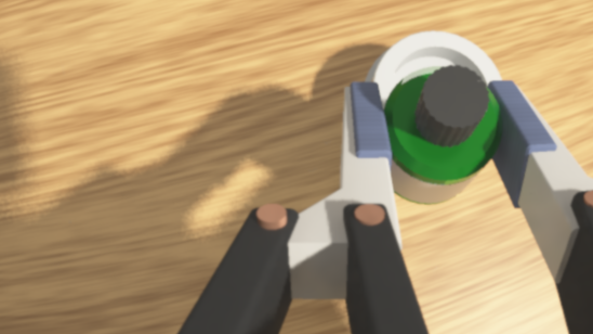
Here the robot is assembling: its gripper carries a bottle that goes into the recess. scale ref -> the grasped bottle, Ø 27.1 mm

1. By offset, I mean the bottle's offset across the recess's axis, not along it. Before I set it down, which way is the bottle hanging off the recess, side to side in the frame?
Left
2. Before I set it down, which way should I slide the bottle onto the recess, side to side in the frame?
Right
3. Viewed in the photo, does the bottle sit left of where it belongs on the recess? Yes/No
Yes
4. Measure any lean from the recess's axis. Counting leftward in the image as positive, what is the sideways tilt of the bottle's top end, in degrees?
4.8°
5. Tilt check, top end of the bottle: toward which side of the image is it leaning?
Left
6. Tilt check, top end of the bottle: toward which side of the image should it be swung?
Right
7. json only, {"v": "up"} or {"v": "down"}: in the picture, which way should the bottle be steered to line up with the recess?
{"v": "up"}
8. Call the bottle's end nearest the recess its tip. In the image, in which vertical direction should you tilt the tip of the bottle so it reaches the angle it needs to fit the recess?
Up
